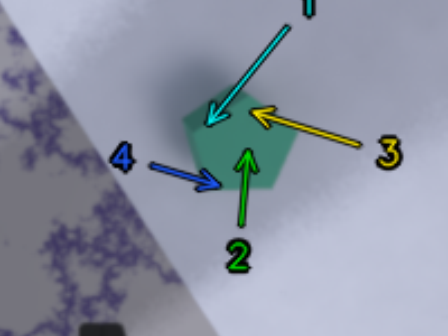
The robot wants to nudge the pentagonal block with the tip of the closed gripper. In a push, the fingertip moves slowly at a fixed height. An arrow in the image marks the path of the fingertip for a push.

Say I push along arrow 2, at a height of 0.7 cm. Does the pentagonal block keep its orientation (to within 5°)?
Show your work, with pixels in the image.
The push goes from [241, 225] to [248, 152].
In the image, it goes mostly up.
The center of mass is at [236, 140]. Projected to the push's height, it's at [233, 137].
The push's line passes right of the center of mass.
Pushing up, right of the center of mass, turns it counterclockwise.
Answer: No
